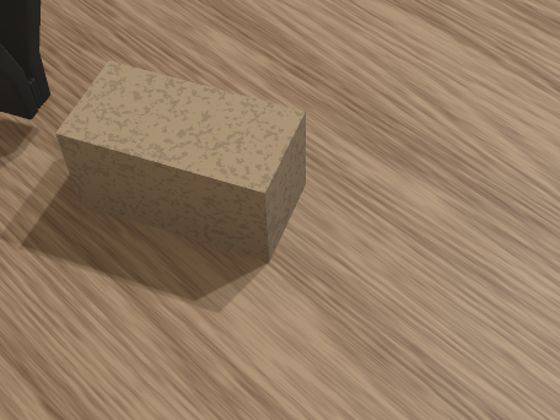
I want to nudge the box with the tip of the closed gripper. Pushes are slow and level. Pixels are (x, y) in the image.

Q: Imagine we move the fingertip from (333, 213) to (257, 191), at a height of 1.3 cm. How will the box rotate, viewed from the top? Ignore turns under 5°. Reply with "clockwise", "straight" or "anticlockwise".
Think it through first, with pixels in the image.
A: In the image, it goes mostly left.
The center of mass is at (188, 160). Projected to the push's height, it's at (190, 172).
The push's line passes through the center of mass.
Pushing left, through the center of mass, slides it with almost no turn.
Answer: straight
